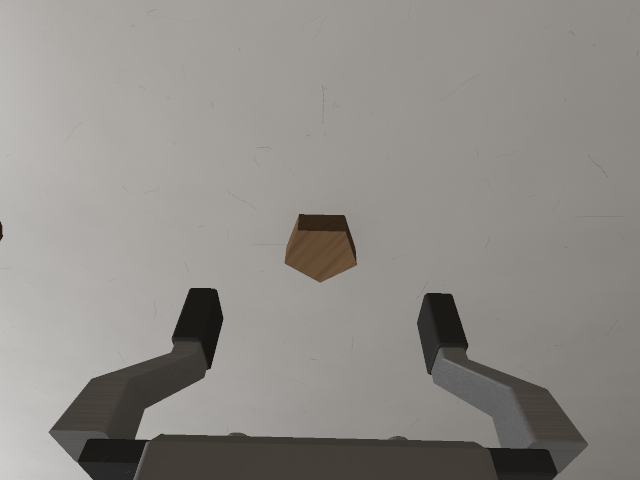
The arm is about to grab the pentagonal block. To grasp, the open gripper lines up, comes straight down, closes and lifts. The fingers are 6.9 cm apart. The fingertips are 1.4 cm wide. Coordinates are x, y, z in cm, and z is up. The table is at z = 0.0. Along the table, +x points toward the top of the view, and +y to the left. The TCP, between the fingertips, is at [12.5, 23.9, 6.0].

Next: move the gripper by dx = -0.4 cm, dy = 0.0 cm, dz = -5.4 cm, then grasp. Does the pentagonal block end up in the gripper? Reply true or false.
true

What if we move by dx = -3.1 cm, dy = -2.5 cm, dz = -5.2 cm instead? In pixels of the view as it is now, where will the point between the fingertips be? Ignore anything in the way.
[373, 266]

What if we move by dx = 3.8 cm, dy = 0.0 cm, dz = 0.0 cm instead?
[320, 219]

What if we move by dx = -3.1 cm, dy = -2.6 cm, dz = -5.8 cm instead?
[372, 258]
